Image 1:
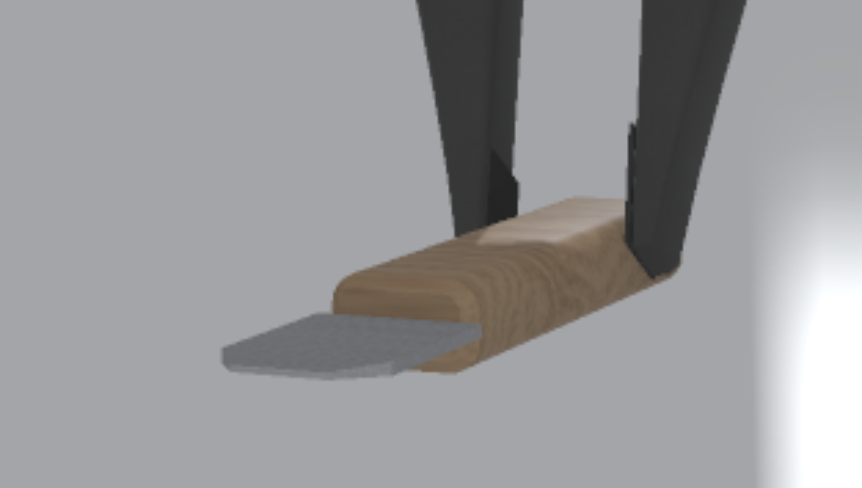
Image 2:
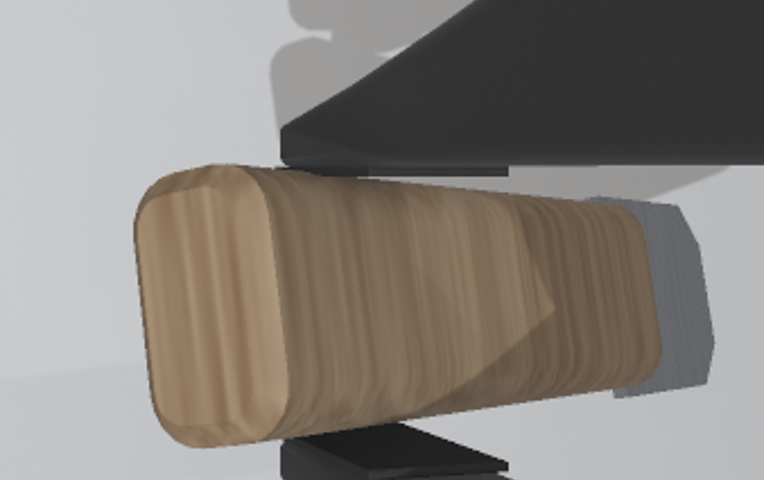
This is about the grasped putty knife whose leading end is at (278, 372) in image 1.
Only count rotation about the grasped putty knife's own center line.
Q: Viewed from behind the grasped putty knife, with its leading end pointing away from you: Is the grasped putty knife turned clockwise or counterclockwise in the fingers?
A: Counterclockwise

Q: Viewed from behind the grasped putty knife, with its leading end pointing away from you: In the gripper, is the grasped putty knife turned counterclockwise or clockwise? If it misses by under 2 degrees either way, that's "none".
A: Counterclockwise

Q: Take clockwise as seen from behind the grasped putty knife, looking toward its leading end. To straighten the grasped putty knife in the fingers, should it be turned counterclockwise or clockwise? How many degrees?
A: Clockwise, 10 degrees

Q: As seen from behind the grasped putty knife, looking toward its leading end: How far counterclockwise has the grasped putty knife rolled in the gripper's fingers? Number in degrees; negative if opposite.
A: 10
